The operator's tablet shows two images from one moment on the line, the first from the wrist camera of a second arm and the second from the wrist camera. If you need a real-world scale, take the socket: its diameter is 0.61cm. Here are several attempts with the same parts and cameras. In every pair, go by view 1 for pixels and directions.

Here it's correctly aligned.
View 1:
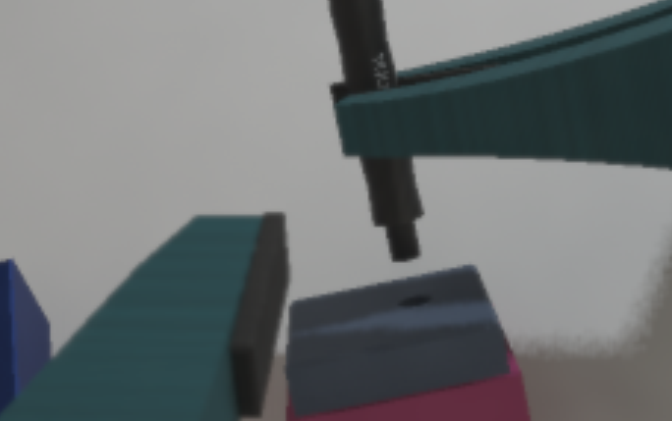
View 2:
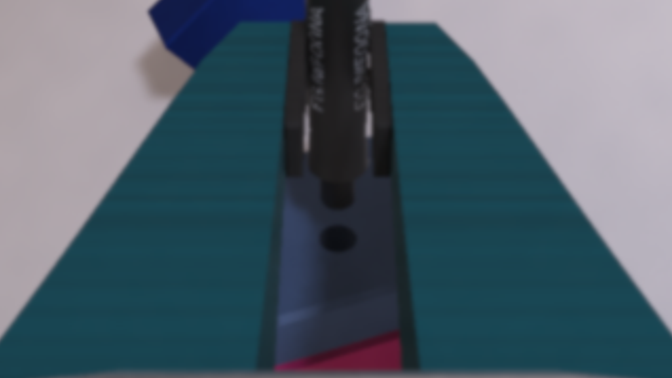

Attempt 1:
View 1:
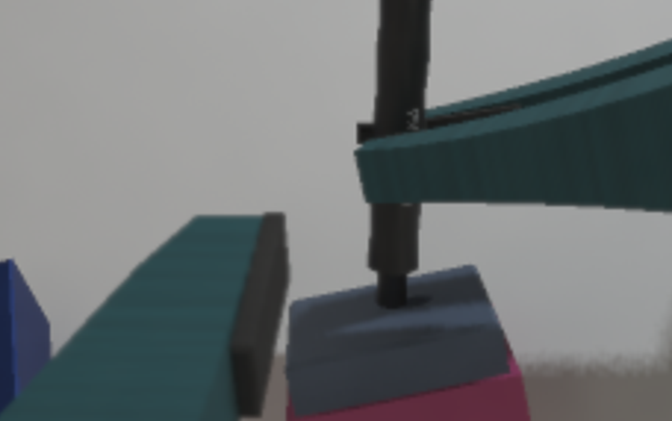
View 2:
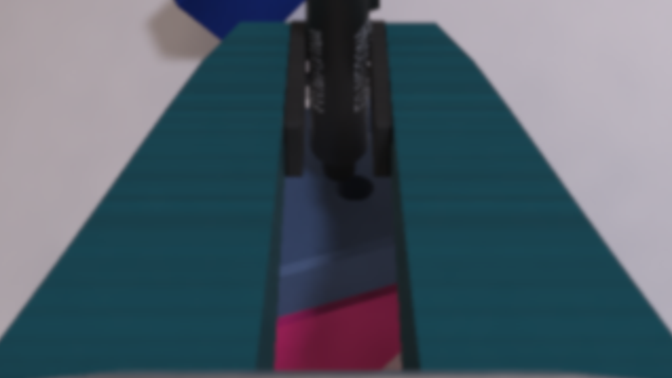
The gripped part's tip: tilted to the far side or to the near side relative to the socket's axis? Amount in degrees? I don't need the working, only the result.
Far side, 6 degrees
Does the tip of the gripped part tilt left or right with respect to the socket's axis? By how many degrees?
Left, 13 degrees
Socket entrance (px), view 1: (415, 301)

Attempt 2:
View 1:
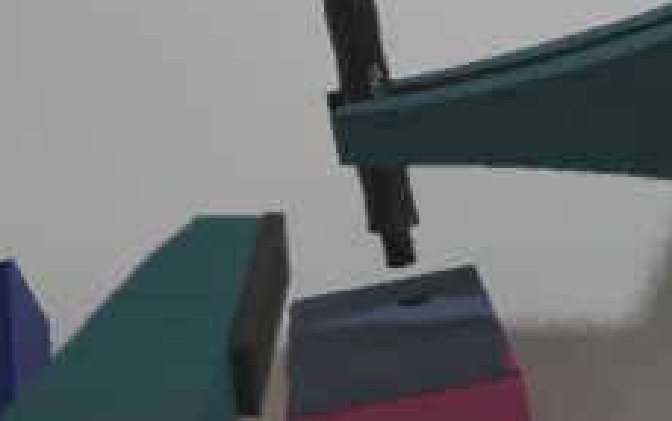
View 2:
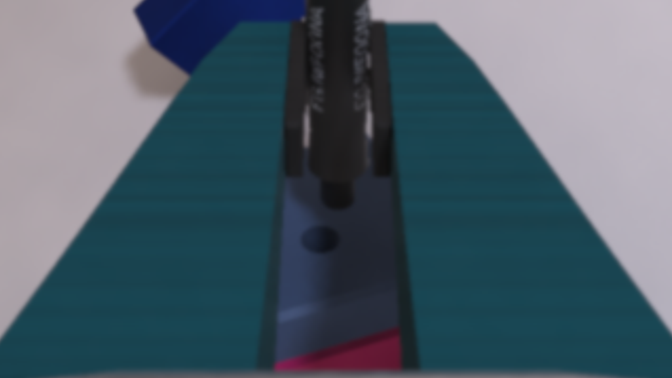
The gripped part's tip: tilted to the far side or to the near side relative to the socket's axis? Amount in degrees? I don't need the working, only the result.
0 degrees
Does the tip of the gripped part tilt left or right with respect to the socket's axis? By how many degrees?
0 degrees
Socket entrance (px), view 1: (415, 301)

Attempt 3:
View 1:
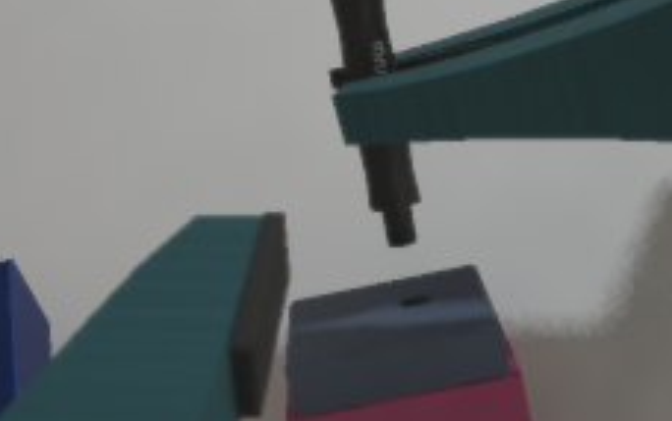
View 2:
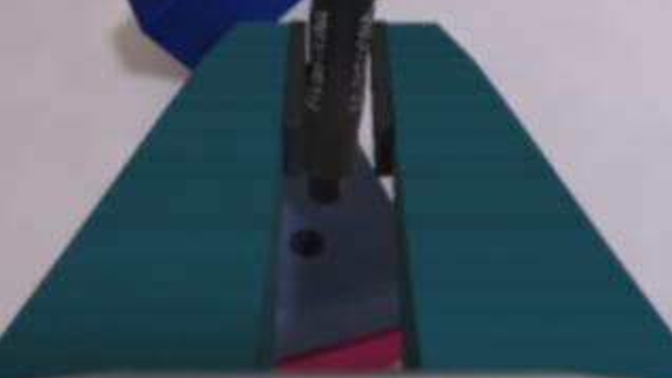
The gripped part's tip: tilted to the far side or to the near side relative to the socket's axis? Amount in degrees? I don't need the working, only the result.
Near side, 1 degree
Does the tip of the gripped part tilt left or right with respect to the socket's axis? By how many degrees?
Left, 1 degree
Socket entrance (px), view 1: (415, 301)

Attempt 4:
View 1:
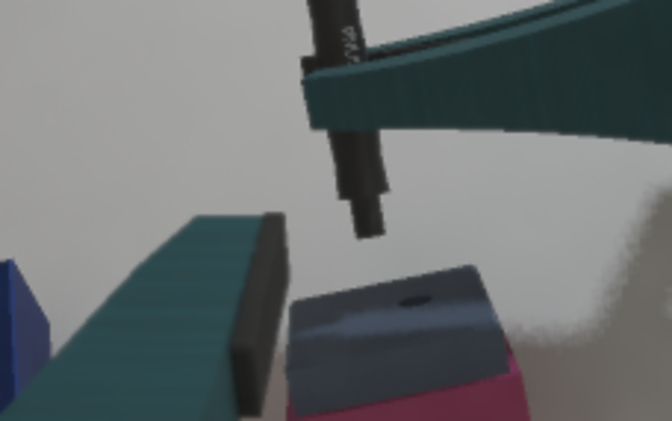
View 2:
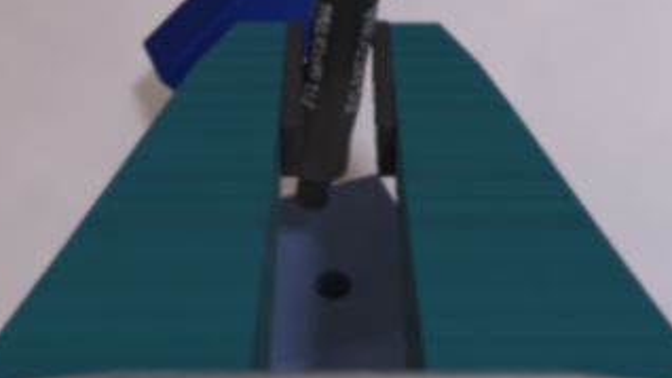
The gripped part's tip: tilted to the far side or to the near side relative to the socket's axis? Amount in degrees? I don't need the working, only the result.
Near side, 8 degrees
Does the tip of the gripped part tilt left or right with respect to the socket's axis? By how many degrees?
Left, 2 degrees
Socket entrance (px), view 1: (415, 301)

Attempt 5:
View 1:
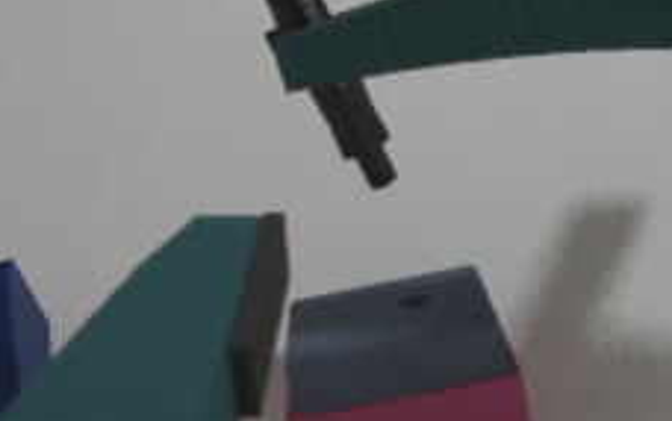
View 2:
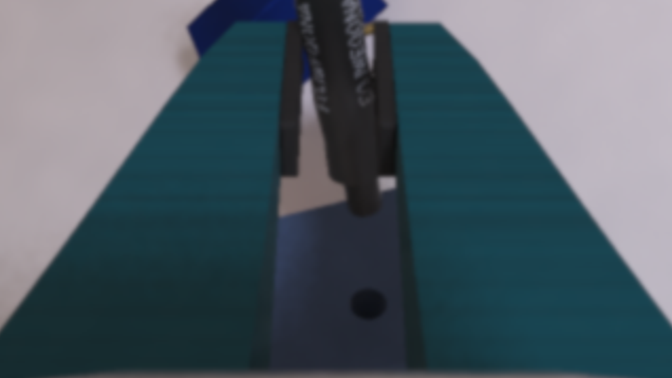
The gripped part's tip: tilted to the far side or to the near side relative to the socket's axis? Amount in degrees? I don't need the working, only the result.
Far side, 5 degrees
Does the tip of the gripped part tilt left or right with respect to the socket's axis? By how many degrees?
Right, 15 degrees
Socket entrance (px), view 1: (415, 301)
